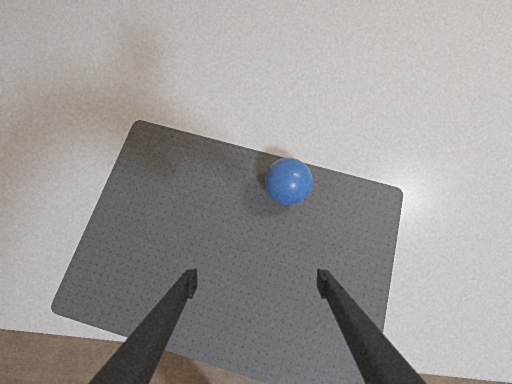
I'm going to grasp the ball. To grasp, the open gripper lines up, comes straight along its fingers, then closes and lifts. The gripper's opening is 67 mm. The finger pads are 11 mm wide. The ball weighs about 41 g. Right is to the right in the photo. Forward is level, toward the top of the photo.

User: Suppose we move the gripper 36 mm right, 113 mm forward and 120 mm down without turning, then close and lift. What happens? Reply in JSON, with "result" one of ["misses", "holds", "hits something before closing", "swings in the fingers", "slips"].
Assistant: {"result": "holds"}

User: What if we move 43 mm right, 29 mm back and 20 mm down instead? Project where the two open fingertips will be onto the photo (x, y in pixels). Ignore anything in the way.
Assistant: [272, 326] and [384, 326]

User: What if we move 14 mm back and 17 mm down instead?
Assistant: [201, 301] and [312, 301]
